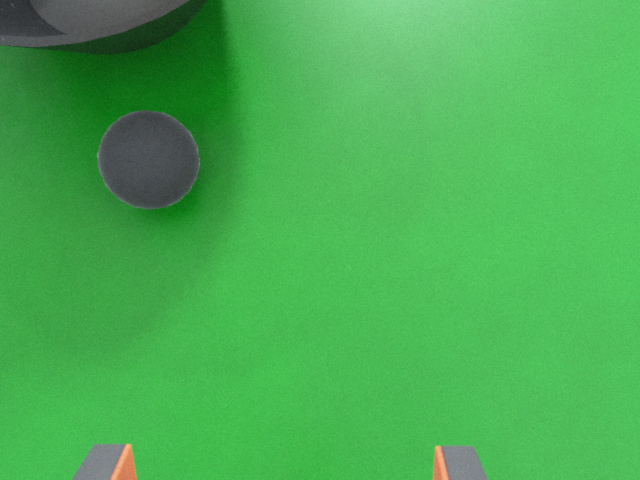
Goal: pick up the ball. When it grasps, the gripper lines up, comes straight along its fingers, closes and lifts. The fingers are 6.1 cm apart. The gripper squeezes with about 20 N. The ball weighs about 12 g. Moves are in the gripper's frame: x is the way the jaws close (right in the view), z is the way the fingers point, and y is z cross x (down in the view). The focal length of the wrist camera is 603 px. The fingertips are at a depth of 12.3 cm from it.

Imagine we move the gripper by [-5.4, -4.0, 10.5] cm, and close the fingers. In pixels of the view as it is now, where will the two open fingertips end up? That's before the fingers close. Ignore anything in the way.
[54, 150] and [232, 149]

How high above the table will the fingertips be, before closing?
2.3 cm

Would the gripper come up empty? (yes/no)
no
